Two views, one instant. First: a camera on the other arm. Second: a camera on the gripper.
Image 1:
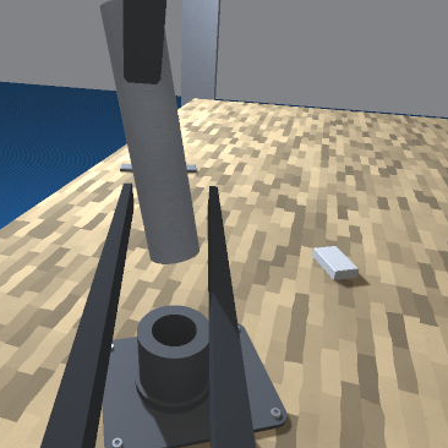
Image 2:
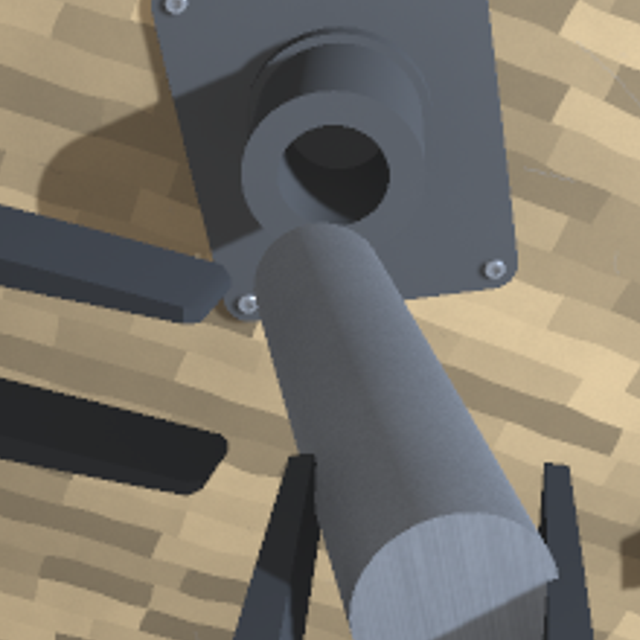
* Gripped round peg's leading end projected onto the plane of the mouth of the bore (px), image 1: (174, 330)
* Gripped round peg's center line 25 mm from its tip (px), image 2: (343, 342)
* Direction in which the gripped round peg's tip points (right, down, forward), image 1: [0.16, 0.94, 0.31]
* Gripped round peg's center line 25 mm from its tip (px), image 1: (164, 194)
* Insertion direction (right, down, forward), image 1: [-0.01, 0.88, 0.48]
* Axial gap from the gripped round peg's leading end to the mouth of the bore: 42 mm
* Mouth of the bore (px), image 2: (333, 176)
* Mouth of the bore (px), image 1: (174, 329)
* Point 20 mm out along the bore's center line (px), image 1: (174, 295)
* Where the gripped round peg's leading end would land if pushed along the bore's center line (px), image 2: (329, 176)
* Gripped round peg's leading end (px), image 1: (174, 253)

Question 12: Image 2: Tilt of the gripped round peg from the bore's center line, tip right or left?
Left

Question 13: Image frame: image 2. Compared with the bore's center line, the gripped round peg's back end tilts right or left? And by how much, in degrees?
9.7° right
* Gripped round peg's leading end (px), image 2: (318, 284)

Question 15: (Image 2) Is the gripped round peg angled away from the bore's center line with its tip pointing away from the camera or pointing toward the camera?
Away
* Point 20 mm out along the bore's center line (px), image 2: (329, 223)

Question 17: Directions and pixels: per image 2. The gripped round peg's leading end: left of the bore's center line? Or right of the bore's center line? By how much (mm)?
1 mm left

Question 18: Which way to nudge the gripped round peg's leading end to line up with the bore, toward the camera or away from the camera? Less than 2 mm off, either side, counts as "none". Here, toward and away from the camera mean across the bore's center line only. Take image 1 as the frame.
none
